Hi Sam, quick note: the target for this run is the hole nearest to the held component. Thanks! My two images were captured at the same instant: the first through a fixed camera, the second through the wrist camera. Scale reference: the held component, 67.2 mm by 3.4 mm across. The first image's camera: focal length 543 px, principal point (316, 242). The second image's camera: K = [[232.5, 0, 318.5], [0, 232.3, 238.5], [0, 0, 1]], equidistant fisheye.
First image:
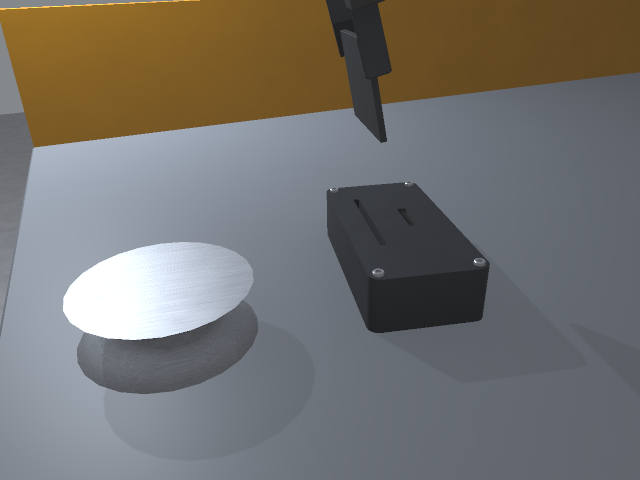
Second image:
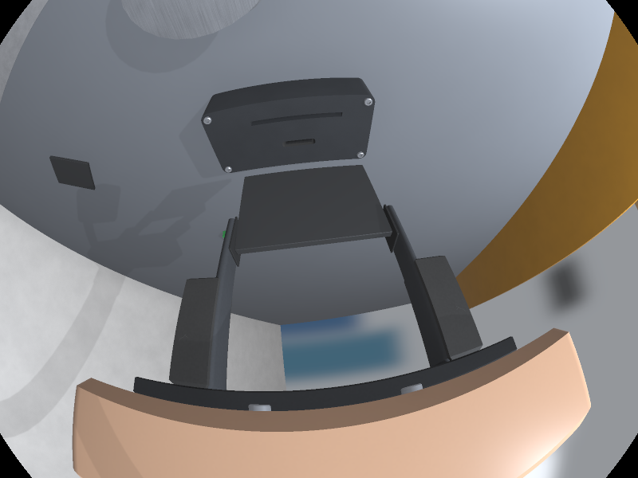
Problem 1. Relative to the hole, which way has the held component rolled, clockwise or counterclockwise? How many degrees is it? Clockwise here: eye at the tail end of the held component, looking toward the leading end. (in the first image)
1.4 deg clockwise
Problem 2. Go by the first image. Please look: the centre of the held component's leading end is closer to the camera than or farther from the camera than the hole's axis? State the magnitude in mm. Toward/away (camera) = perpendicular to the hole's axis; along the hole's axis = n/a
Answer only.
1.8 mm farther
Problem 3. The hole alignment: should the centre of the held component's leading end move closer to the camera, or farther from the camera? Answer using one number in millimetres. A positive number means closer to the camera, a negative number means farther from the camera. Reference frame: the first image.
1.8
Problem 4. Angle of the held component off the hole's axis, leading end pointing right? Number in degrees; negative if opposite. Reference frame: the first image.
10.3
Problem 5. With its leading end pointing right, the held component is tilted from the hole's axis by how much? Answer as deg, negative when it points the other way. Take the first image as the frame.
10.3
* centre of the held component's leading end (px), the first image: (369, 127)
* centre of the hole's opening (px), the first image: (368, 220)
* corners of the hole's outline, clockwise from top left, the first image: (353, 199), (358, 199), (387, 244), (380, 245)
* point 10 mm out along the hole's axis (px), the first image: (368, 205)
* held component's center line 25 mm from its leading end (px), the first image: (362, 82)
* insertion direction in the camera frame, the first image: [0.02, 0.89, 0.45]
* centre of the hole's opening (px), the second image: (296, 117)
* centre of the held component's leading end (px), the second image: (304, 171)
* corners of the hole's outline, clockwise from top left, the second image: (250, 121), (342, 112), (342, 116), (251, 125)
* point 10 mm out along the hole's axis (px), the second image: (296, 125)
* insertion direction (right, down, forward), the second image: [-0.11, -0.88, 0.46]
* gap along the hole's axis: 57.2 mm
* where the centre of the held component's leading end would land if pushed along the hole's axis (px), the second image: (298, 117)
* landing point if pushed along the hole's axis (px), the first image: (367, 219)
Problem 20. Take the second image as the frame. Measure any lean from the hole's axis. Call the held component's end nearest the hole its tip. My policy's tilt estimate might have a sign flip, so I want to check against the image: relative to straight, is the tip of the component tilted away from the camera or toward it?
The tip is tilted away from the camera.
